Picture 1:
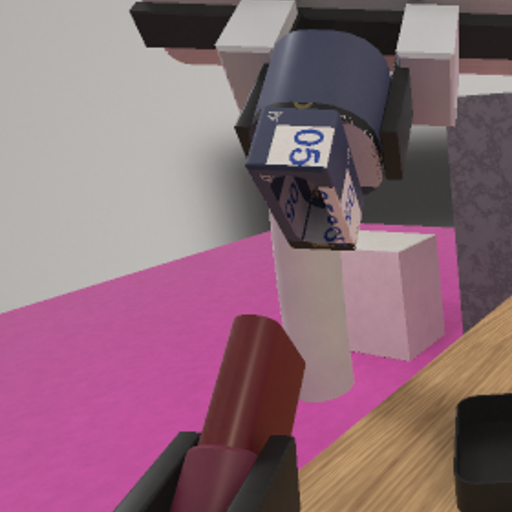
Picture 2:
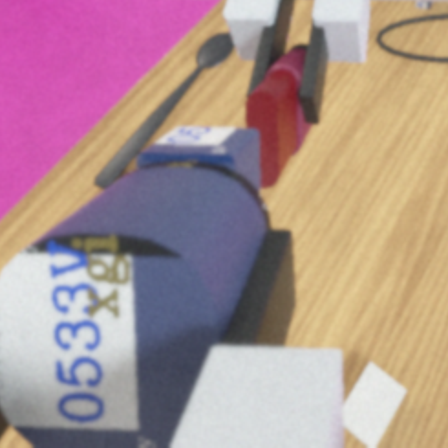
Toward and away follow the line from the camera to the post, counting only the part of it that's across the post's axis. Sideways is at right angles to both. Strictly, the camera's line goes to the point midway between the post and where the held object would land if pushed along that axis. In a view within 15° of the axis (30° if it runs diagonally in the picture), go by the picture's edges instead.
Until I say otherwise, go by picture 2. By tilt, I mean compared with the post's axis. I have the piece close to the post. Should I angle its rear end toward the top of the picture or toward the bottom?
Bottom
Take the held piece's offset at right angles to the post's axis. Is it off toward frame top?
No
